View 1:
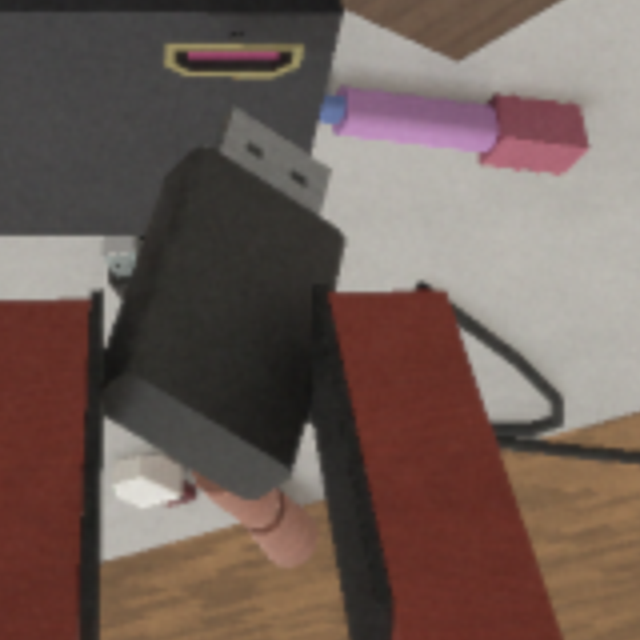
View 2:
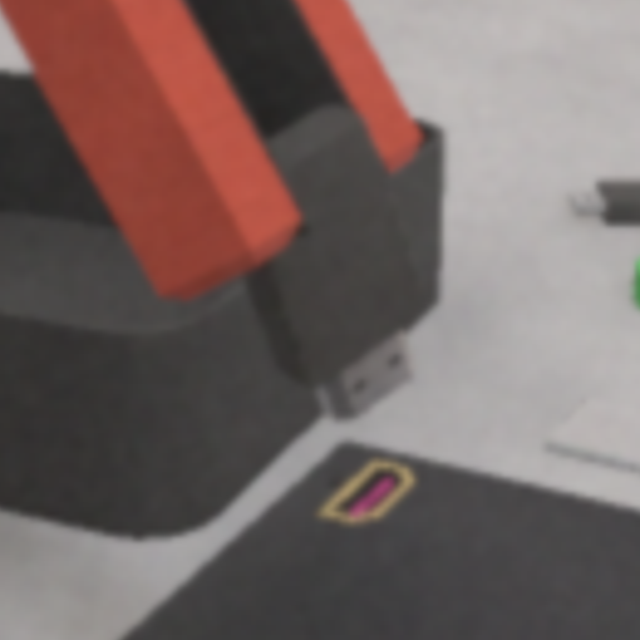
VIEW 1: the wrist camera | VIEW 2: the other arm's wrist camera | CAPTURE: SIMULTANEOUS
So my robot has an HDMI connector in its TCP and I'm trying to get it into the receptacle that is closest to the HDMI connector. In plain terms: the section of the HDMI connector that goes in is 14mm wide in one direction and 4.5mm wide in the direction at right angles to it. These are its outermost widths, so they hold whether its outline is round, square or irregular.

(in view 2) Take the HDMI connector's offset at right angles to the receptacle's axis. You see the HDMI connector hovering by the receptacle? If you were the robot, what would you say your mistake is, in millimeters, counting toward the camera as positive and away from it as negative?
-4.4 mm
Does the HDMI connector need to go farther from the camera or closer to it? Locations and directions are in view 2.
Closer to the camera, by 4.4 mm.
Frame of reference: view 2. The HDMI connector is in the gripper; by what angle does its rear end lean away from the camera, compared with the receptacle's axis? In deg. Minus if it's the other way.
-11
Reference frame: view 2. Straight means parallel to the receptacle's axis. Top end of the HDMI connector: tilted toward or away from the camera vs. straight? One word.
toward
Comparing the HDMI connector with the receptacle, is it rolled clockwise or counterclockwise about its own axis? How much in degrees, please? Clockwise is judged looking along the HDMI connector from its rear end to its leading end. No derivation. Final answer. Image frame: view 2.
27° clockwise
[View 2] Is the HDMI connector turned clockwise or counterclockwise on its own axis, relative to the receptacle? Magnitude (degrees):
27° clockwise
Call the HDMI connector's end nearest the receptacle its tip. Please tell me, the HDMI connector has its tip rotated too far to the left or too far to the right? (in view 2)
Too far to the right.
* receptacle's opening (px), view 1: (233, 60)
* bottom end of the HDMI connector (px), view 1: (273, 145)
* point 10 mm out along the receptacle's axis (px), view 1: (236, 133)
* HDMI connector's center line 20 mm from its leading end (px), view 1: (234, 284)
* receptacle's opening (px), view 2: (372, 492)
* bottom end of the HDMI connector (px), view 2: (375, 393)
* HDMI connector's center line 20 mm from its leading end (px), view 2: (330, 271)
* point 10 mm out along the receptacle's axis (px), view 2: (373, 425)
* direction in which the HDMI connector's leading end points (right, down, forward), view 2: [0.28, 0.72, 0.64]
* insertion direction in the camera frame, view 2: [-0.02, 0.86, 0.51]
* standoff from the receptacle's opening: 12.6 mm
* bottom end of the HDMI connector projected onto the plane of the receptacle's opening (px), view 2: (374, 477)
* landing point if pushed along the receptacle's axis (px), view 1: (267, 53)
